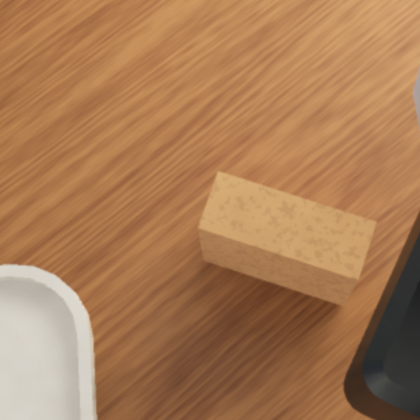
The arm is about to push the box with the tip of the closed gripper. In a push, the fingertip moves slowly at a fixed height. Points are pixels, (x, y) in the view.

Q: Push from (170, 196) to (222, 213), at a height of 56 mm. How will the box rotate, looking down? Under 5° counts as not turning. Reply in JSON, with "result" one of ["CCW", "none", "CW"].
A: {"result": "none"}
